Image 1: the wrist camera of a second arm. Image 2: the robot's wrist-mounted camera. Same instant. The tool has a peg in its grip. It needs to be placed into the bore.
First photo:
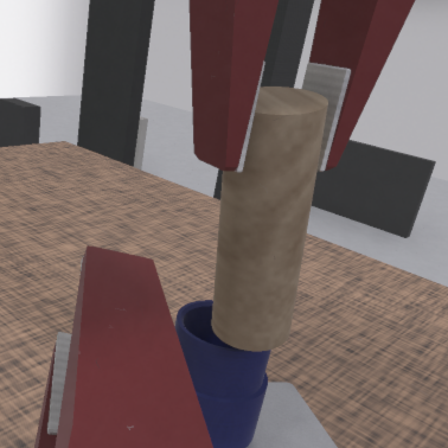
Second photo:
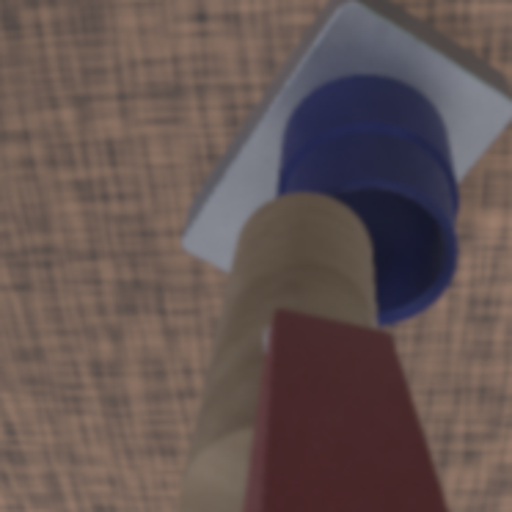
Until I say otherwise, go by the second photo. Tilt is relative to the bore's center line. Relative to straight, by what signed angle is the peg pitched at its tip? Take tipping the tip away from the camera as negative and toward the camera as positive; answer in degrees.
-11°
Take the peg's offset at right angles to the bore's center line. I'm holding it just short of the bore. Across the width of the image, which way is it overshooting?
To the left.
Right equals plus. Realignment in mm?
13 mm
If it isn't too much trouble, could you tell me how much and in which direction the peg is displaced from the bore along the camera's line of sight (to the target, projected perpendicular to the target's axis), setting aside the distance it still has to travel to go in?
5 mm toward the camera
